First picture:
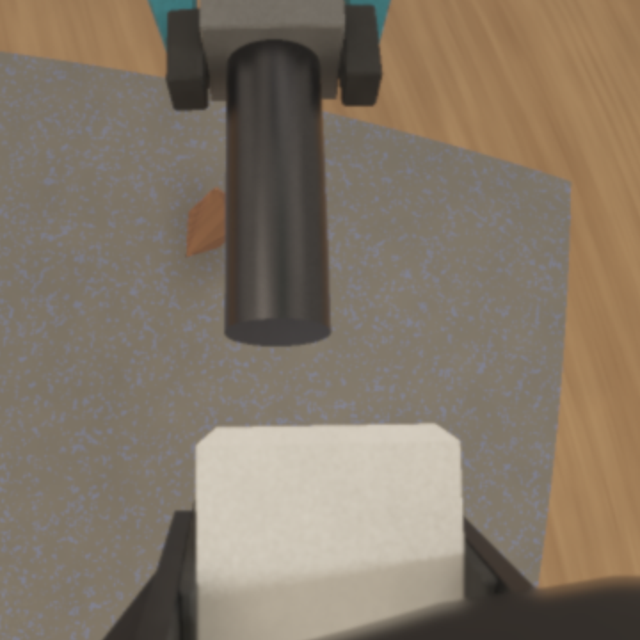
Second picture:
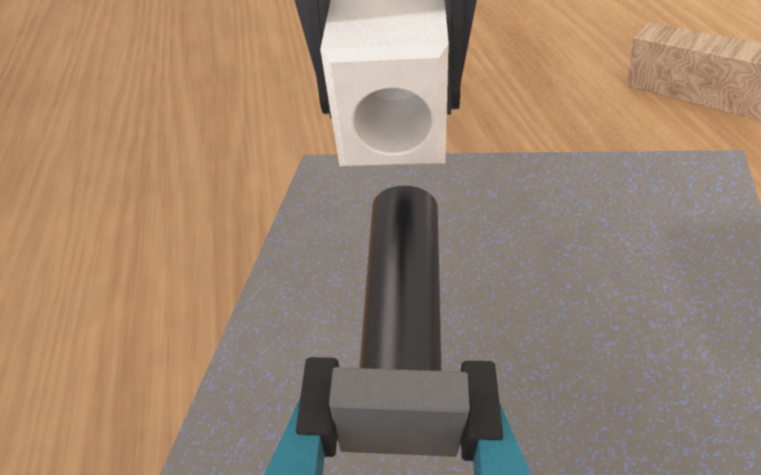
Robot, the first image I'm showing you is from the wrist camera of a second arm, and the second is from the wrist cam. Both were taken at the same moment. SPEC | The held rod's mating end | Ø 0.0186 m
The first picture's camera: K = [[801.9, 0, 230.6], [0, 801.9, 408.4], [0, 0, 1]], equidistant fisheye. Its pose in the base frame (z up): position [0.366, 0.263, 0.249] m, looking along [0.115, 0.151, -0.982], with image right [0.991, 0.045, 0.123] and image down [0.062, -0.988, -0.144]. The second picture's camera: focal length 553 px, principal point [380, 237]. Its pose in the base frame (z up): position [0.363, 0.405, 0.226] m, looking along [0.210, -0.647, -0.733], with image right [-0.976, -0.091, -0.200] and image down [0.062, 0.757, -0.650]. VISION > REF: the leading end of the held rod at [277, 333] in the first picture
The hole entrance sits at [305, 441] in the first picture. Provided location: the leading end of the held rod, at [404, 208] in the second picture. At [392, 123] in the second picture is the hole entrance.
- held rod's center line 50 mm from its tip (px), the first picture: [273, 88]
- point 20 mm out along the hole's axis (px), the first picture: [302, 313]
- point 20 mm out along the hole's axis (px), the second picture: [391, 169]
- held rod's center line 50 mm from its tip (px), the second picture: [400, 373]
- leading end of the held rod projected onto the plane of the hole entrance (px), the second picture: [405, 161]
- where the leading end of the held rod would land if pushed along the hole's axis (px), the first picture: [280, 449]

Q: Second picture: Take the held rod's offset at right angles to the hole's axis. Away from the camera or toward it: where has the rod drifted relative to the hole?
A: Away from it

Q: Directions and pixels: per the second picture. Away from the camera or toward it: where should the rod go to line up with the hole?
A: Toward it

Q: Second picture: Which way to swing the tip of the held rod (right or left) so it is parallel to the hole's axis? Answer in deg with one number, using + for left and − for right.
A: 1

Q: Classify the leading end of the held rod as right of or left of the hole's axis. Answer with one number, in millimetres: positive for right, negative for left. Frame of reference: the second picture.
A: 4

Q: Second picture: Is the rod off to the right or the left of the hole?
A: It's off to the right.

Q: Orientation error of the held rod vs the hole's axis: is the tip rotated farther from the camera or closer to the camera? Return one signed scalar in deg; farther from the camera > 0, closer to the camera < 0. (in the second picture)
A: -2

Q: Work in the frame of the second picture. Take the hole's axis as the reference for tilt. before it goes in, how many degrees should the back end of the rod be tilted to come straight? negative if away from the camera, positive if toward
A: +2°
